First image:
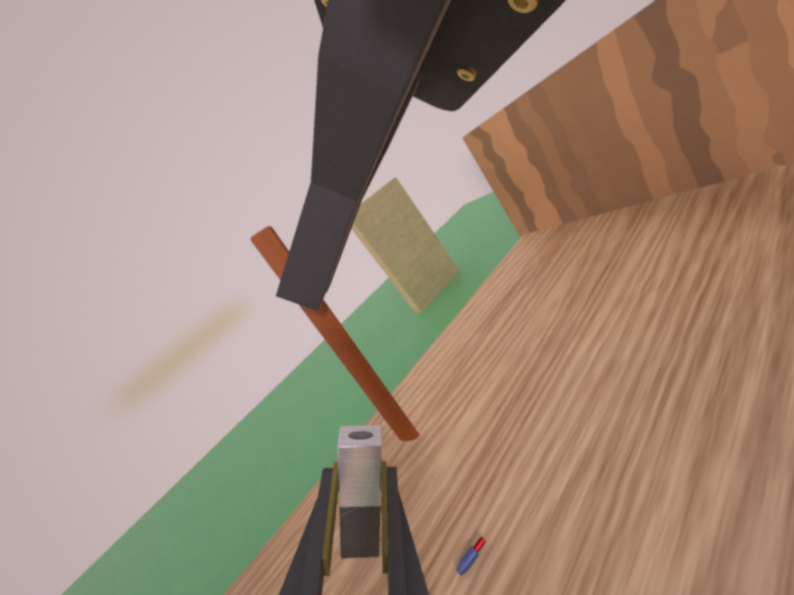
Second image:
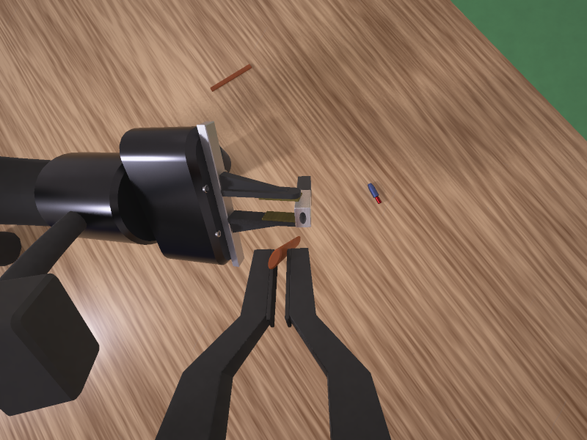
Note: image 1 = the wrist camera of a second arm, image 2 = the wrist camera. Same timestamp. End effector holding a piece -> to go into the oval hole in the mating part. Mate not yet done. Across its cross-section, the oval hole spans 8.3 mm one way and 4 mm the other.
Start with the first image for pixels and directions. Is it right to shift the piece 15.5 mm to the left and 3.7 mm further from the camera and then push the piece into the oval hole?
Not yet. Tilt the piece's tail end 32° to the right and 3° further from the camera, pivoting on its tip. Roll it 27° anticlockwise, as seen from its tail end. Then make that move, and push it straight in.
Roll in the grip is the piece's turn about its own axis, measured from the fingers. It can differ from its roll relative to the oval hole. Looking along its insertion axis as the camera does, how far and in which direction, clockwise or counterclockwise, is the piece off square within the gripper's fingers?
It's 29° clockwise off square in the fingers.
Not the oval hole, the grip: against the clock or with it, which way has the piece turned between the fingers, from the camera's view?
with
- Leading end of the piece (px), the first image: (409, 437)
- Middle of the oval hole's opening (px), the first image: (360, 435)
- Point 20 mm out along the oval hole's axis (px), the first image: (360, 381)
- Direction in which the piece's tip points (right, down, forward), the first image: [0.50, 0.80, 0.33]
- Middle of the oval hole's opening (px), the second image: (302, 218)
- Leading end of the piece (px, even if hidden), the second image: (296, 241)
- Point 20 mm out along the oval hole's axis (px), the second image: (301, 237)
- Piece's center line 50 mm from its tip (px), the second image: (284, 250)
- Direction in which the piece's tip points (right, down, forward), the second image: [0.12, 0.00, 0.99]
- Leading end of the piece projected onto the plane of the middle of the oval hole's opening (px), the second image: (297, 238)
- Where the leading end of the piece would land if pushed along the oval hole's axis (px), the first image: (409, 444)
